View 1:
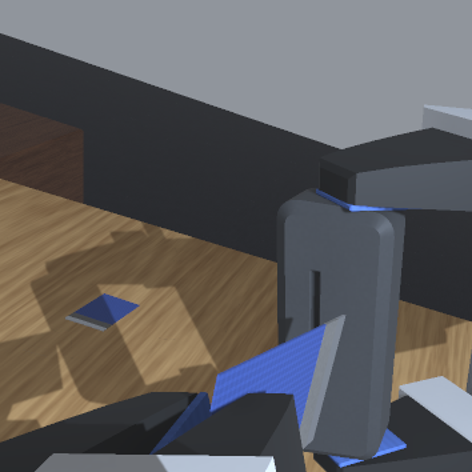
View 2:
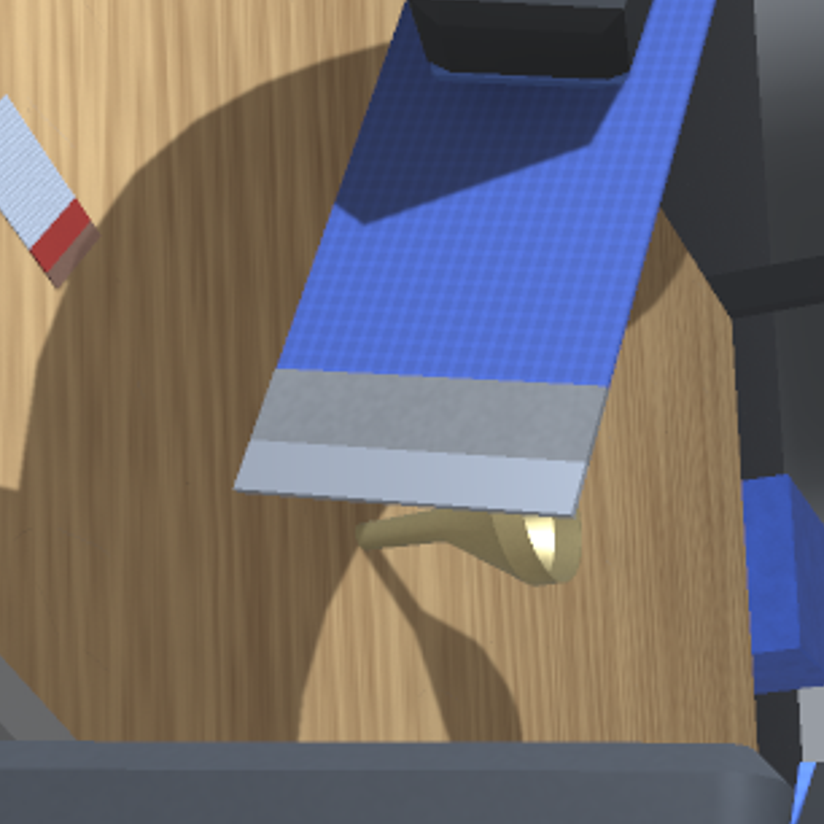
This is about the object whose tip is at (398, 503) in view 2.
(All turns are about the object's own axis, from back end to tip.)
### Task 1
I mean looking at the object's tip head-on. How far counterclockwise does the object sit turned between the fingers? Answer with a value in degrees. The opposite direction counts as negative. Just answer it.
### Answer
18
